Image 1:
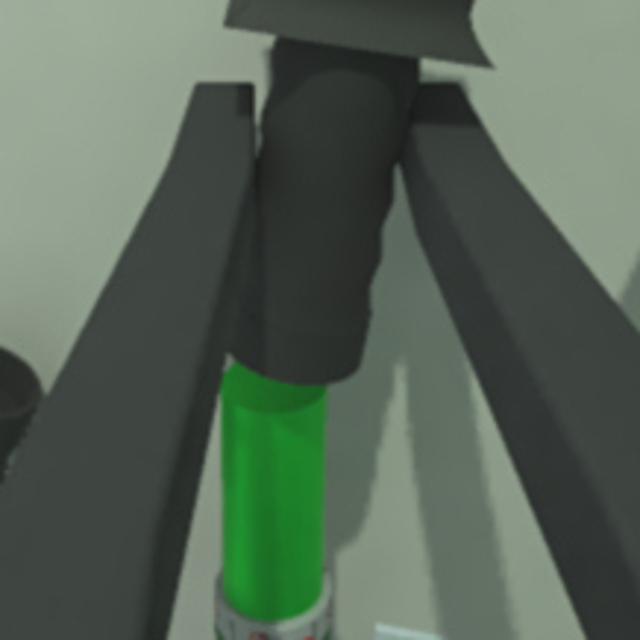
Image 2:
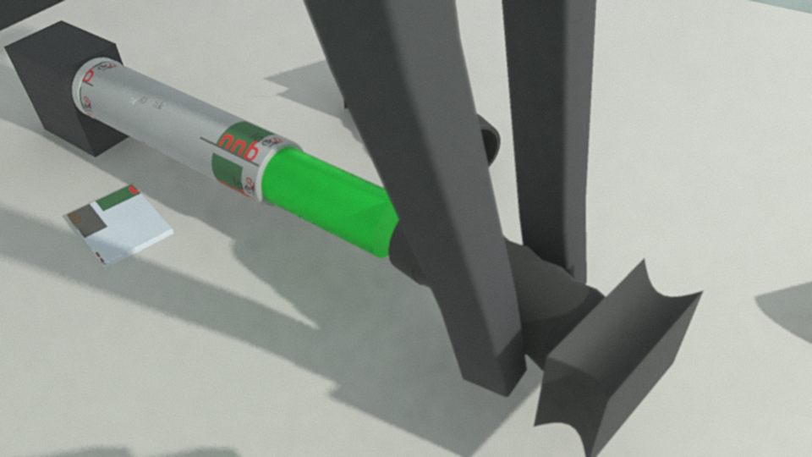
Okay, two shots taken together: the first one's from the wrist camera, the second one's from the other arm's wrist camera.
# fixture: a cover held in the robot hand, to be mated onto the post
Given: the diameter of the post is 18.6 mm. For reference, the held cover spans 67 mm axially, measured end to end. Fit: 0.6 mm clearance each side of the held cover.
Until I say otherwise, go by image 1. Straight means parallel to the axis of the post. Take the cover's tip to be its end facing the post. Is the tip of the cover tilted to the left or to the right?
The tip is tilted to the left.
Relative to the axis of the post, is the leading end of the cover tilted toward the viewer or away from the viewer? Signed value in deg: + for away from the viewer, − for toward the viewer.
0
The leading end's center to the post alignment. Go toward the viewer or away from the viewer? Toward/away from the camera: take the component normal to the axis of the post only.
Away
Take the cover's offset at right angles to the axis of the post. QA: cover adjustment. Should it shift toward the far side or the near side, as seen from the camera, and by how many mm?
Far side, 7.3 mm
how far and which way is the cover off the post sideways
3.1 mm right
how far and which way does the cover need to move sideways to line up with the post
3.1 mm left
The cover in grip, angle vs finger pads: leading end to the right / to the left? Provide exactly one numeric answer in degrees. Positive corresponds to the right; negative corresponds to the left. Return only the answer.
-9
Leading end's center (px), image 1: [292, 347]
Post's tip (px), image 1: [273, 382]
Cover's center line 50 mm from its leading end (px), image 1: [348, 48]
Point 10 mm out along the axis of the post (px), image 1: [273, 330]
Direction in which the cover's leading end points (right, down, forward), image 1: [-0.16, 0.95, 0.29]
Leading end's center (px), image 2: [418, 230]
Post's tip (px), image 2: [392, 228]
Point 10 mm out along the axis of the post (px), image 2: [422, 242]
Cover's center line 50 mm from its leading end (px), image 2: [578, 335]
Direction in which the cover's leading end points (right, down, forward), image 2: [-0.71, -0.47, 0.52]
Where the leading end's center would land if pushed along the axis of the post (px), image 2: [385, 215]
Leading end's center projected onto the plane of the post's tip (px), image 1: [291, 406]
